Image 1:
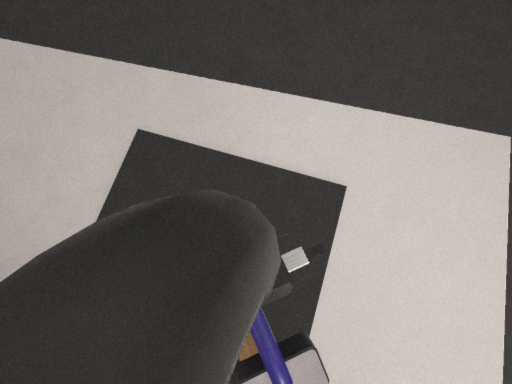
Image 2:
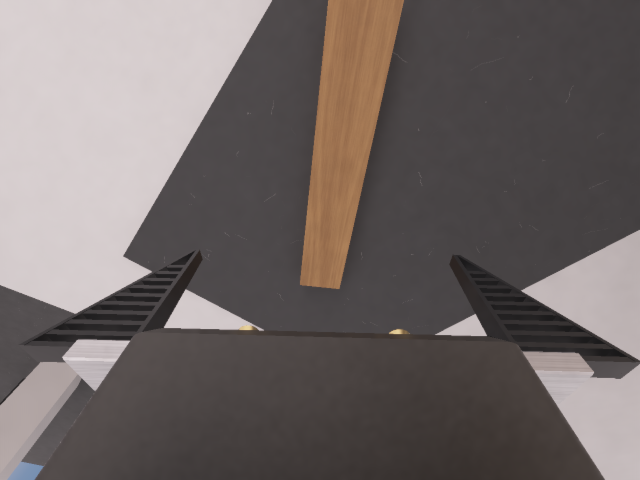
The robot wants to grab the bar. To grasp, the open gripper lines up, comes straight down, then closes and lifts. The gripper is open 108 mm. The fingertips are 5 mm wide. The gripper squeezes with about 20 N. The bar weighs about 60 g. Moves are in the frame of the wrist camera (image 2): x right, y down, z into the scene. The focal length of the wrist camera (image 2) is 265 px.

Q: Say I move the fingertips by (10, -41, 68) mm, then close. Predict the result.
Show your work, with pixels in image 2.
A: Open fingertips: (259, 190) and (415, 192)
Their height above the table: 17 mm
Way in: clear.
Between the pads: nothing. They close 4 mm short of it.
Answer: The fingers miss it, and close on air.

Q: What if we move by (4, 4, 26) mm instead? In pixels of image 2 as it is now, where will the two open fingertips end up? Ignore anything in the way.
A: (231, 260) and (434, 264)

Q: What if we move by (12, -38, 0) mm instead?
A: (228, 167) and (478, 171)

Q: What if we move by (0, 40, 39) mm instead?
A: (231, 319) and (417, 324)

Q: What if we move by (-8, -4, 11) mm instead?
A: (194, 244) and (422, 249)
